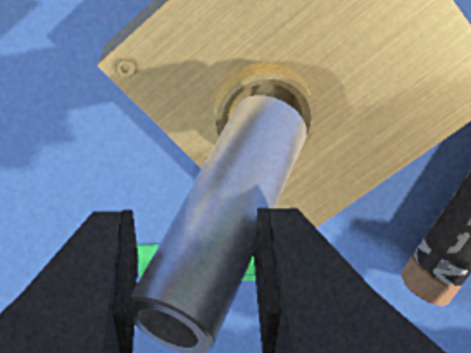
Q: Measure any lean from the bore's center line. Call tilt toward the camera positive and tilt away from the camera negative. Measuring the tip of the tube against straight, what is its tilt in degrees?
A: +14°
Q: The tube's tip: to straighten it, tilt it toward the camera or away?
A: Away, by 14°.
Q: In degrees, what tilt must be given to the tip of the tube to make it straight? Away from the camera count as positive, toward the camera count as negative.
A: +14°
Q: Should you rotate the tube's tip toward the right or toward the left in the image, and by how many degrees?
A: Toward the left, 29°
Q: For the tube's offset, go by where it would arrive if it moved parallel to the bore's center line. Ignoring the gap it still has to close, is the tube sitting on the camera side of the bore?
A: Yes
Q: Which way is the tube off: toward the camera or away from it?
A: Toward the camera, 2.5 mm.
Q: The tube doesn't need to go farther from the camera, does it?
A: Yes, it does.
